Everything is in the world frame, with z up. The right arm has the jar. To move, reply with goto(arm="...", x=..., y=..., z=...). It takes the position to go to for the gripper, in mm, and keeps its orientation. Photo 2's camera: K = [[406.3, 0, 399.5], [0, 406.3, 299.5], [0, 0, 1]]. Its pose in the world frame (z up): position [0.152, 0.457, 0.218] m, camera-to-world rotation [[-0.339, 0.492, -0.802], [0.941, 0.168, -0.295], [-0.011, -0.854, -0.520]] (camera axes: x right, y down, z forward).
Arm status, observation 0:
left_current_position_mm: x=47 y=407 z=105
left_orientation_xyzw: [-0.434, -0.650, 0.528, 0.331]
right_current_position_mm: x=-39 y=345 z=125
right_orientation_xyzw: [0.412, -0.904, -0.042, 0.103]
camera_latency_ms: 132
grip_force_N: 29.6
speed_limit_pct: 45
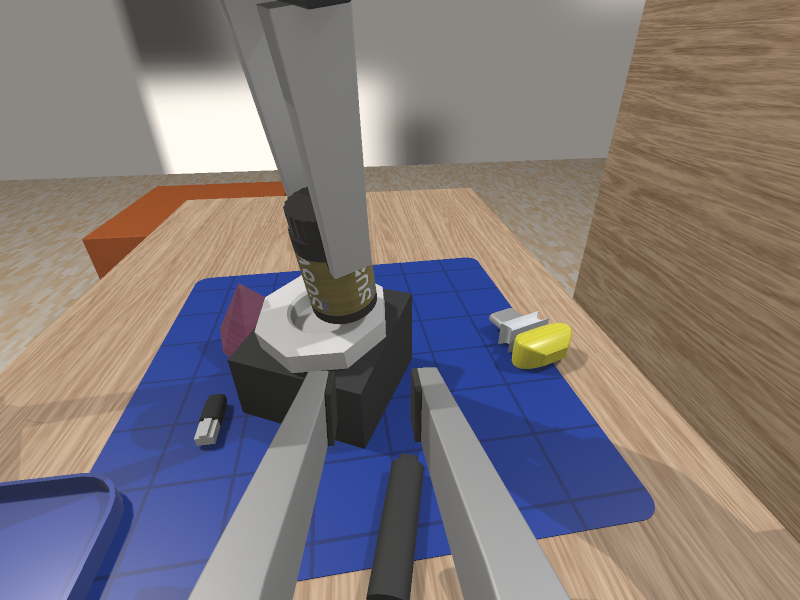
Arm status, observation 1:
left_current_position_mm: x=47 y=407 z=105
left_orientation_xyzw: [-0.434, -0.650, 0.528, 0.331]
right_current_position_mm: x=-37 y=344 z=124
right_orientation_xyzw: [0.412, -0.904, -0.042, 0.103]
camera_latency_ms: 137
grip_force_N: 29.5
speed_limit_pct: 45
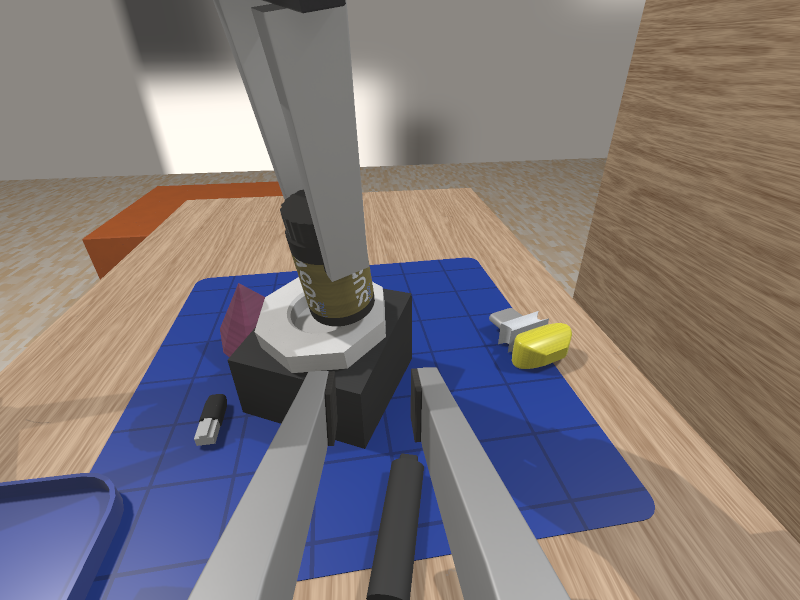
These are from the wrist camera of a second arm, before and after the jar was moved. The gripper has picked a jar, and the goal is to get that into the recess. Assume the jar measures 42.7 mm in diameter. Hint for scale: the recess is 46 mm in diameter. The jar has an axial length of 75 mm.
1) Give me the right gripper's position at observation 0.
x=-39 y=345 z=125

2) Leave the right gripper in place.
goto(arm="right", x=-37, y=344, z=124)

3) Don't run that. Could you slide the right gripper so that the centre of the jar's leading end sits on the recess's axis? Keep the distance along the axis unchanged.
goto(arm="right", x=-37, y=328, z=124)
